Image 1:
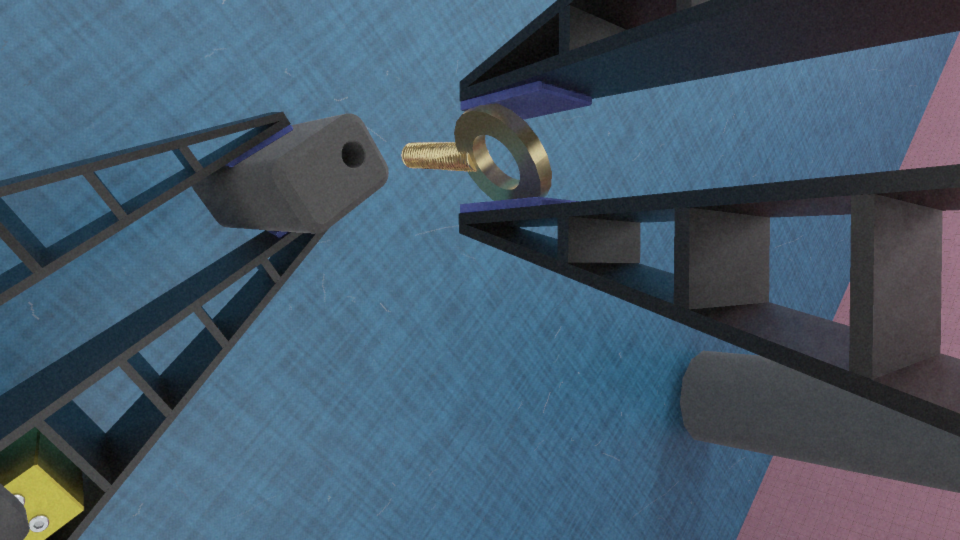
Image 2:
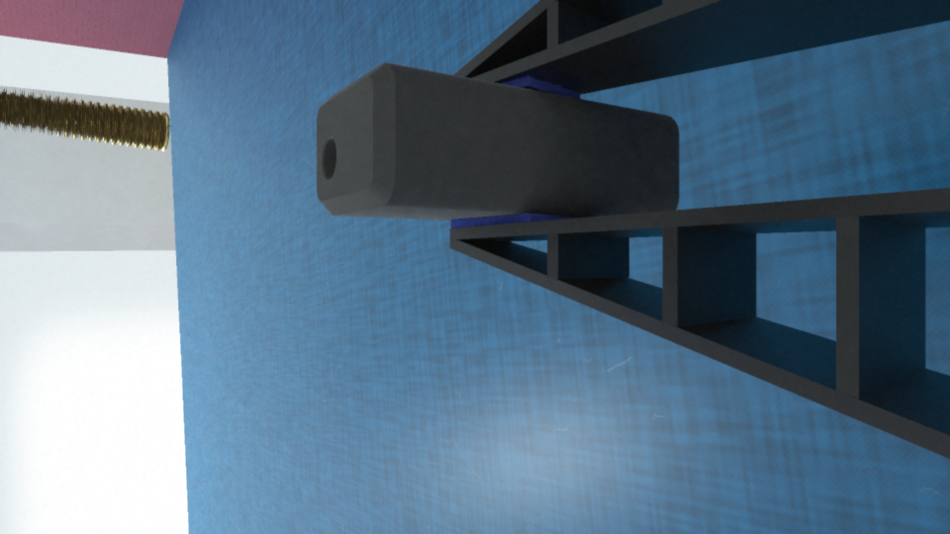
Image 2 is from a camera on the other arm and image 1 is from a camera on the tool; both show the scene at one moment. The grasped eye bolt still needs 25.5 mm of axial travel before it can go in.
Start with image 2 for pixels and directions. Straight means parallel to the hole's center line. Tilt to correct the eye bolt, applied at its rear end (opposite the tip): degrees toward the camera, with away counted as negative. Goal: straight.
-4.4°

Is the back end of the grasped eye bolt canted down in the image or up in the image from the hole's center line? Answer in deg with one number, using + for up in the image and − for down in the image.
2.8
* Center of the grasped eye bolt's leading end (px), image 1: x=411, y=155
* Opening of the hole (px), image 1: x=353, y=154
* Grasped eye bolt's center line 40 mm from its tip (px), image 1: x=528, y=158
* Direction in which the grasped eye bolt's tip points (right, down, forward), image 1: [-0.62, -0.15, 0.77]
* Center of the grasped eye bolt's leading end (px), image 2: x=165, y=132
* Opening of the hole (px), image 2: x=328, y=158
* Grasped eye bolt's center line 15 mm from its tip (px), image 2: x=45, y=114
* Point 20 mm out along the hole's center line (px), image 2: x=204, y=146
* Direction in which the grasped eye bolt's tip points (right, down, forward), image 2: [0.79, 0.04, 0.61]
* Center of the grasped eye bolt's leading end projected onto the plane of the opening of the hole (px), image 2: x=330, y=149
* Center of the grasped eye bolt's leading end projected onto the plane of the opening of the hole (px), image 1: x=355, y=161
